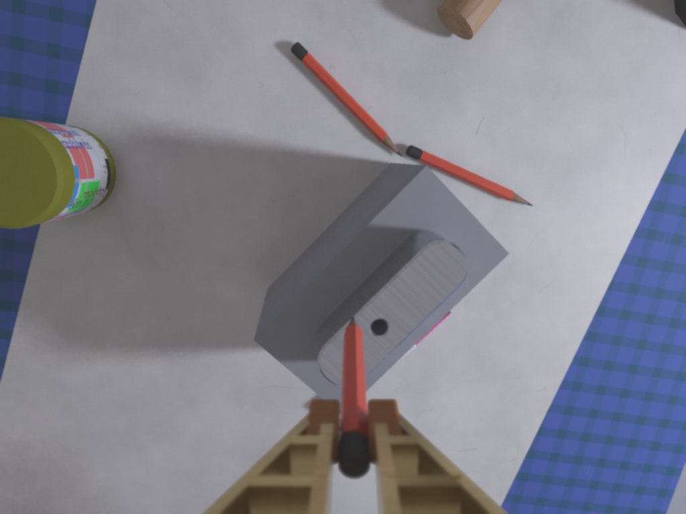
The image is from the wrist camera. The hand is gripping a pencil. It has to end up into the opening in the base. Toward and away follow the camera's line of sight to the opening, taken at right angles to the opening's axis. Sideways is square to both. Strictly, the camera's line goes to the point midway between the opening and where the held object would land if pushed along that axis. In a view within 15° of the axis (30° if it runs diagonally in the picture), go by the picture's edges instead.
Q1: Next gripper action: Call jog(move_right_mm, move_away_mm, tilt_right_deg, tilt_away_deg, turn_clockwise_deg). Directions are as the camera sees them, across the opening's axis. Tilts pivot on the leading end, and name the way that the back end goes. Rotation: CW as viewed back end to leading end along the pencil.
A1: jog(8.9, 10.3, 6, 1, 0)
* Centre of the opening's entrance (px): (379, 328)
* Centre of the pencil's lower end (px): (352, 317)
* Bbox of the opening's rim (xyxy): [370, 319, 388, 336]
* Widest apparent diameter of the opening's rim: 18 px
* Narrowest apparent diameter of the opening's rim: 16 px
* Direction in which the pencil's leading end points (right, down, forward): [0.02, -0.22, 0.97]
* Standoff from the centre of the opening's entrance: 4.2 mm
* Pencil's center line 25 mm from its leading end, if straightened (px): (360, 340)
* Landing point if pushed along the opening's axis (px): (351, 314)
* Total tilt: 6°
